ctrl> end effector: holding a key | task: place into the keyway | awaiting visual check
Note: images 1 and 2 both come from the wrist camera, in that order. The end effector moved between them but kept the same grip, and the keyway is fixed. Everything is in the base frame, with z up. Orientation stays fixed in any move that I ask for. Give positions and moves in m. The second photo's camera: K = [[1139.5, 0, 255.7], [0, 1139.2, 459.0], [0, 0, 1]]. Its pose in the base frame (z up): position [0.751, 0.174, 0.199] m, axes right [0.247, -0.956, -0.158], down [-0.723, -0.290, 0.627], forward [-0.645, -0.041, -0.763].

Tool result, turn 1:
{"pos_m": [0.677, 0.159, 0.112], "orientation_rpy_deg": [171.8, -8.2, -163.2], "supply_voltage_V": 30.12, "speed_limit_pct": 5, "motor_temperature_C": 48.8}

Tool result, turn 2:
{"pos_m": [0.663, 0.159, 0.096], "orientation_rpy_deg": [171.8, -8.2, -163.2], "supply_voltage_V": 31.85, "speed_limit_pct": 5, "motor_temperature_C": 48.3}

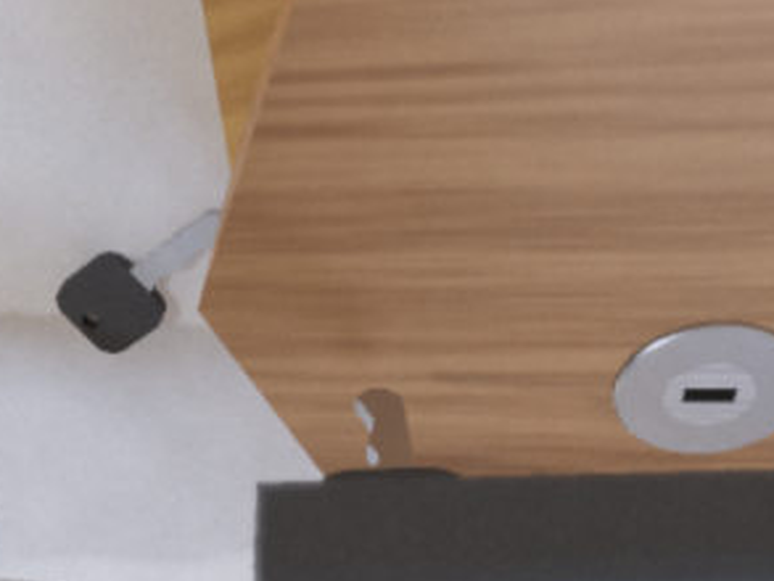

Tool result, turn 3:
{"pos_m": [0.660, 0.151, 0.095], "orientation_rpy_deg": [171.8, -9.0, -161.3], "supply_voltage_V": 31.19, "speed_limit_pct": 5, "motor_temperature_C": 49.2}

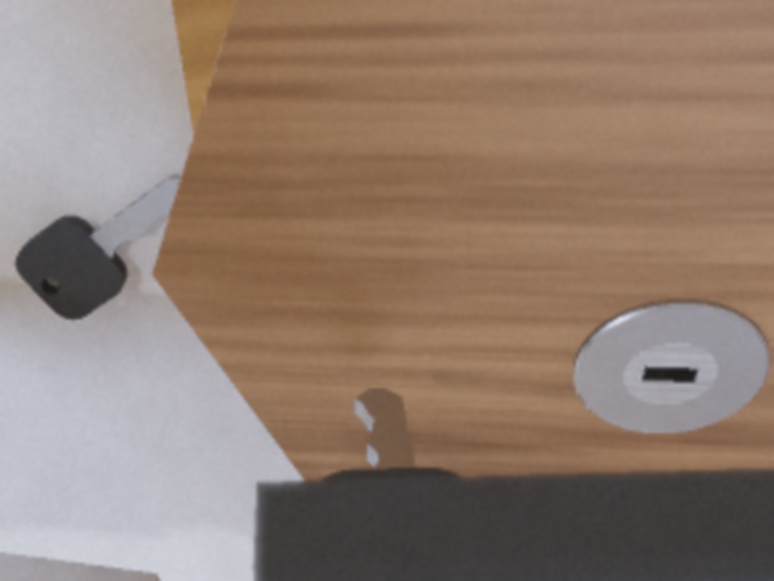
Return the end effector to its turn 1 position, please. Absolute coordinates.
[0.677, 0.159, 0.112]
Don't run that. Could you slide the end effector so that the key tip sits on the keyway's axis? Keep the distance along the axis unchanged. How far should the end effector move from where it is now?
[0.013, -0.040, 0.000]
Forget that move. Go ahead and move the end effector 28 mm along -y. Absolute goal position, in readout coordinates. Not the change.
[0.660, 0.123, 0.095]
